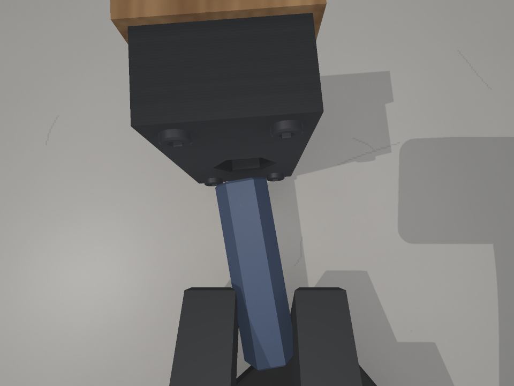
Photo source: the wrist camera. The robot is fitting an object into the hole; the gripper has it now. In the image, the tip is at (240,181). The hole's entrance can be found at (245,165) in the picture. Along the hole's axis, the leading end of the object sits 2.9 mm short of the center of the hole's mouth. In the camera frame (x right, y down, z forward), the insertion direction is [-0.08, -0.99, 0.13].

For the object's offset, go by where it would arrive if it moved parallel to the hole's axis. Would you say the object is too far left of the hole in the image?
Yes
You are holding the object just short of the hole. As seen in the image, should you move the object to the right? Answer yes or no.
Yes
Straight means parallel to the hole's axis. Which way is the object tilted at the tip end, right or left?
Left
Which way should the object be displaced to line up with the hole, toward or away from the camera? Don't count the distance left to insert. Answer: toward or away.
toward
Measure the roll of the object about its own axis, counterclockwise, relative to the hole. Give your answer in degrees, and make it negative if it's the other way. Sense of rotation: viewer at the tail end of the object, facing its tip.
0.0
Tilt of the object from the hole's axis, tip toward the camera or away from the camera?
toward
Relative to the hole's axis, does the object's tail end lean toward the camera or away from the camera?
away
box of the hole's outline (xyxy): [216, 158, 272, 171]
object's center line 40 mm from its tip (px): (264,322)
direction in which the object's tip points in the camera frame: [-0.17, -0.98, 0.03]
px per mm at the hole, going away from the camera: 0.8
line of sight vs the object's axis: 85.2 degrees
